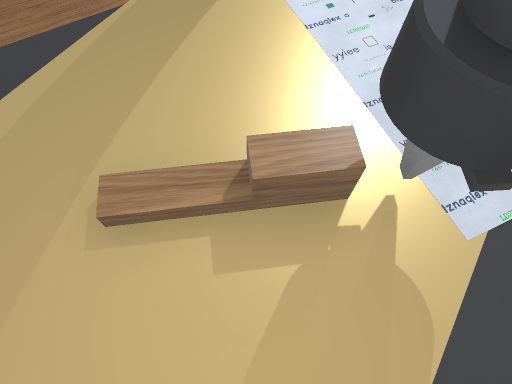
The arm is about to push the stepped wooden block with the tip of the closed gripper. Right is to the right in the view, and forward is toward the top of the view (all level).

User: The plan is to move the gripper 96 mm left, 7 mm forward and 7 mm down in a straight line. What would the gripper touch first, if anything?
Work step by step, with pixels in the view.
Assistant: Path of the gripper's tip: (405, 173) to (255, 167)
Height above the table: 13 mm to 6 mm
After 30 mm, a finger hits the stepped wooden block at (364, 162).
Answer: The stepped wooden block
